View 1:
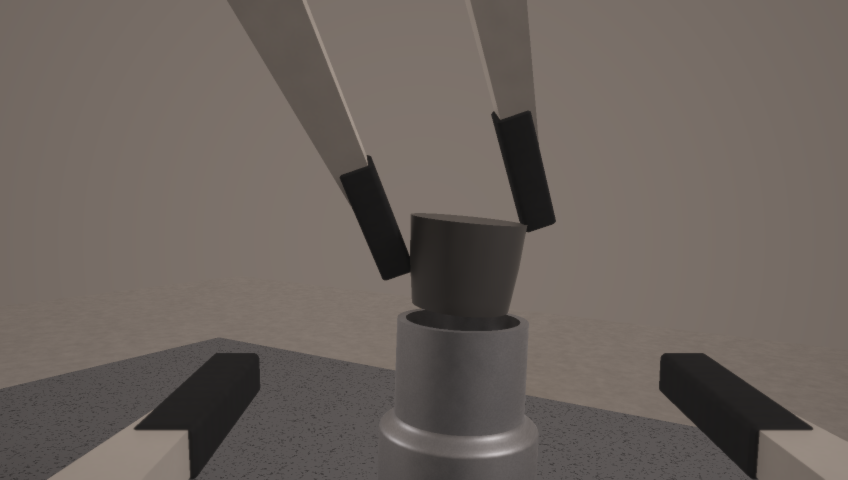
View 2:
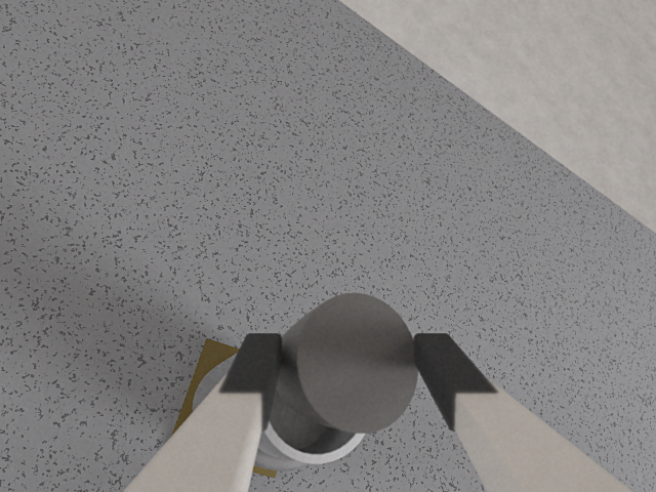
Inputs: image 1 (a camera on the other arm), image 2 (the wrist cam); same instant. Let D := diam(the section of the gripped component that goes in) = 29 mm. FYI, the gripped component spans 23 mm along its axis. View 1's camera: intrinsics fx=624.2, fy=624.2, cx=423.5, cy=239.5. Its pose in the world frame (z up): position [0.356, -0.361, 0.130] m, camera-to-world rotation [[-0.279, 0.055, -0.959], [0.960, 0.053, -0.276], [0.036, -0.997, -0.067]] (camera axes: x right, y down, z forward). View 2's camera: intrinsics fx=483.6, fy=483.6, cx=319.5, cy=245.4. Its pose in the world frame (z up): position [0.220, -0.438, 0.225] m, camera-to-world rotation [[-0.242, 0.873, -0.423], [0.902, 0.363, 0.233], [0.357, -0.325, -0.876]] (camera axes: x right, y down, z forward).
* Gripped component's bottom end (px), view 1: (459, 306)
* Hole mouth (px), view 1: (462, 318)
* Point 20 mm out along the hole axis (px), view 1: (465, 241)
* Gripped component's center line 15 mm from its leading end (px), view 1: (465, 250)
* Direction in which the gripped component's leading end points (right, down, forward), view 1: [-0.09, 0.99, 0.10]
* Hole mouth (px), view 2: (317, 394)
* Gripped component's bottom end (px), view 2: (318, 367)
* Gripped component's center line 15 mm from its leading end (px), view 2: (344, 363)
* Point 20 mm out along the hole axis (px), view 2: (348, 389)
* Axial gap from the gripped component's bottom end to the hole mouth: 2.2 mm
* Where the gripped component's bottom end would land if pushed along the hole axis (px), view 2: (315, 368)
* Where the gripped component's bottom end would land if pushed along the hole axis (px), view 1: (459, 313)

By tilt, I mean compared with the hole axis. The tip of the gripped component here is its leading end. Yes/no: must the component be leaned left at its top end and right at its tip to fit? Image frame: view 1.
yes

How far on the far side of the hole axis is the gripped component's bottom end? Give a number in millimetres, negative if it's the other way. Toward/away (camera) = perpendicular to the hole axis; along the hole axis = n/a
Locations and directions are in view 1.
6.7

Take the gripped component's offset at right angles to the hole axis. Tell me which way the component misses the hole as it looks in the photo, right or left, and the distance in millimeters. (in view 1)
Left, 0.9 millimeters

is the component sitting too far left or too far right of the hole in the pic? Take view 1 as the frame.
too far left

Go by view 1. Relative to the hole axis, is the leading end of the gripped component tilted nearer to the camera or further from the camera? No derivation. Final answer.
Further

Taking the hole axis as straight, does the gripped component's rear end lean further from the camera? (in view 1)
No

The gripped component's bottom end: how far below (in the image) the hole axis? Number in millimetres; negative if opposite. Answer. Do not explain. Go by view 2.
-6.6

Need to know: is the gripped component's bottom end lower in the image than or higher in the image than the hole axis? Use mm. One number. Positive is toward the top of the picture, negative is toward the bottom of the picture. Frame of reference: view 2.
6.6
